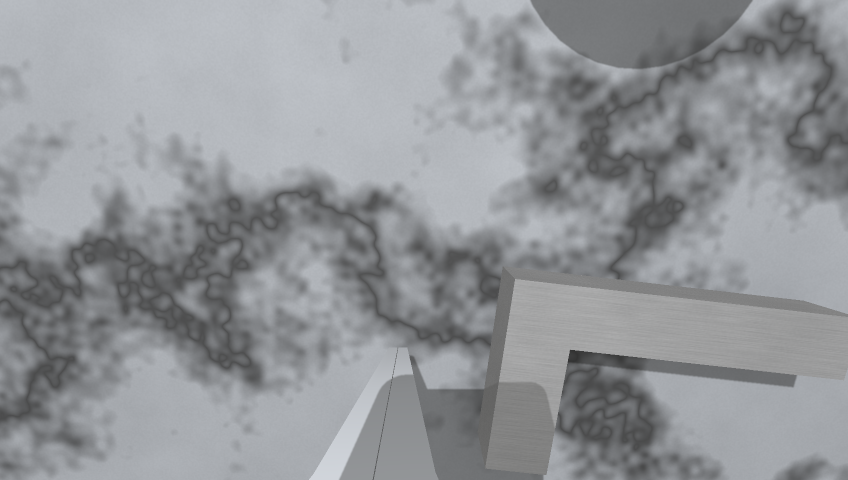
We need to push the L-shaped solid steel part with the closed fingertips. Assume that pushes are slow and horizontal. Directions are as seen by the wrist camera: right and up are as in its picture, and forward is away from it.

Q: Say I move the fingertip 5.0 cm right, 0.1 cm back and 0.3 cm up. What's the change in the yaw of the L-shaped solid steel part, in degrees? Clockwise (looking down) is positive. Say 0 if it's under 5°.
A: 0

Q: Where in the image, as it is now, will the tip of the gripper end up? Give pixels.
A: (548, 350)

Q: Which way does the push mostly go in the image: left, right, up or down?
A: right

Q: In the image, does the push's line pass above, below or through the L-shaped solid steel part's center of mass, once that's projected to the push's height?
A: Through it
